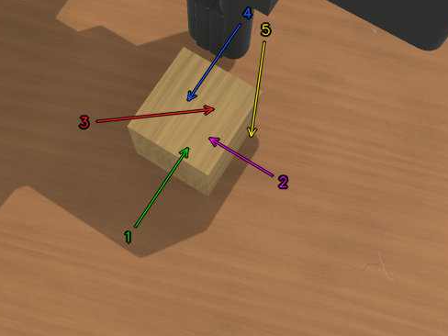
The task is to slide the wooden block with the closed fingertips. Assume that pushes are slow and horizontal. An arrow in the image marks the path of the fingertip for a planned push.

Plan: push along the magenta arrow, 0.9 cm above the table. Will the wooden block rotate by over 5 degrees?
No.
